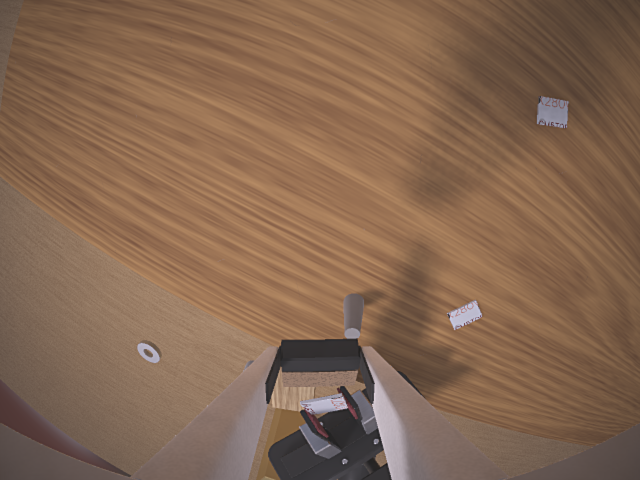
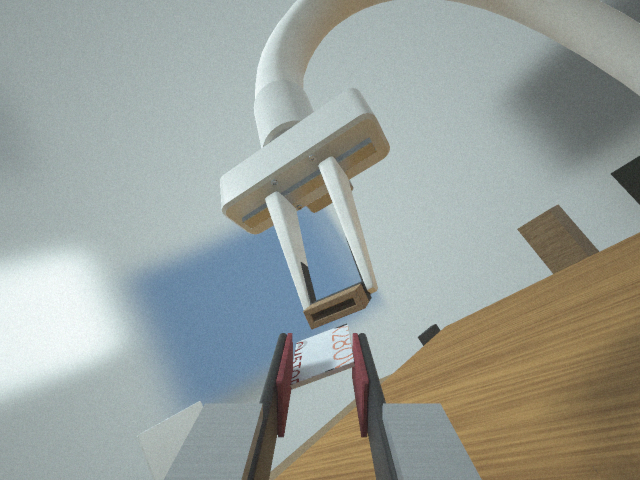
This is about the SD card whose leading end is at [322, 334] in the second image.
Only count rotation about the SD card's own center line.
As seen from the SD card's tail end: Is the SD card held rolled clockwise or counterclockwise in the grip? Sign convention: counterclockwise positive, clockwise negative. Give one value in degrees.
22
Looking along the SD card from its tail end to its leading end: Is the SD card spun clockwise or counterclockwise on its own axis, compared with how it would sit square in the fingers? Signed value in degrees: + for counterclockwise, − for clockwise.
22
